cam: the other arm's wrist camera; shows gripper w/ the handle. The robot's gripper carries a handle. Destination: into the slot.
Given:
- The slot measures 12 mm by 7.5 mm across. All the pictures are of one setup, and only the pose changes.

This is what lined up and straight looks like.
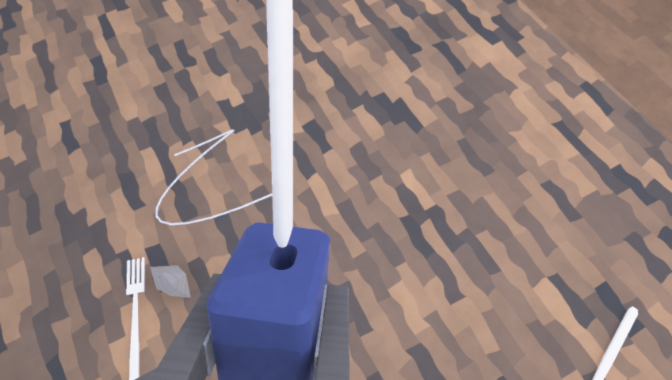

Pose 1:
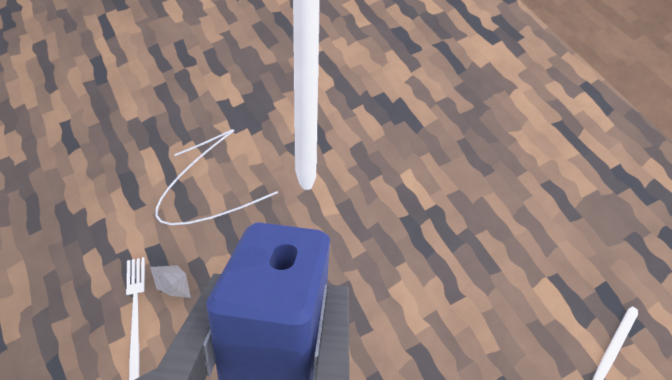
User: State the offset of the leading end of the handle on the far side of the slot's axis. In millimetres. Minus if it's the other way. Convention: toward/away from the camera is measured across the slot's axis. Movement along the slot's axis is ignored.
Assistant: 5
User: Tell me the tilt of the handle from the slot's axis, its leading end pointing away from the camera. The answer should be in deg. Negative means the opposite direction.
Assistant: -2
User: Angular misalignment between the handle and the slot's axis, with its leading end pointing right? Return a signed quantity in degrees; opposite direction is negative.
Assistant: 1
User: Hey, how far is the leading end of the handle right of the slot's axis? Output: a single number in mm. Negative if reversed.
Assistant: 6
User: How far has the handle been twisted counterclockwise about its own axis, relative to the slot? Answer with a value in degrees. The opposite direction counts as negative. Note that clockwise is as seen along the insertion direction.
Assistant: 31
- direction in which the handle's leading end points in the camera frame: [-0.04, 0.87, 0.49]

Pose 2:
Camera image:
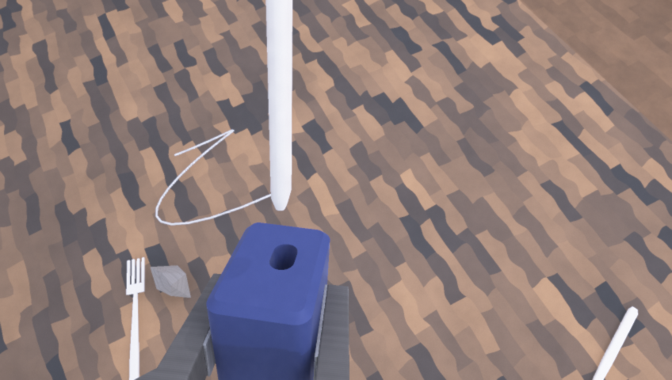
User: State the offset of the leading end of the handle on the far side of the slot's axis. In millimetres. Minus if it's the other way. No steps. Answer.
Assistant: 0
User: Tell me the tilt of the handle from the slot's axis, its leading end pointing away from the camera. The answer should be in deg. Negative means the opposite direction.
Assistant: 0
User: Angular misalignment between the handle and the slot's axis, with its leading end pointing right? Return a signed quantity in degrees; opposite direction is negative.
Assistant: 0
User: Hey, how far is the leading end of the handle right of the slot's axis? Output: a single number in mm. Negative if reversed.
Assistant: 0
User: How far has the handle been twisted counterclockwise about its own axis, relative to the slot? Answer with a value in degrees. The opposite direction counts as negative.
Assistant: 0
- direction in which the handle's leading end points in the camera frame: [-0.06, 0.85, 0.52]
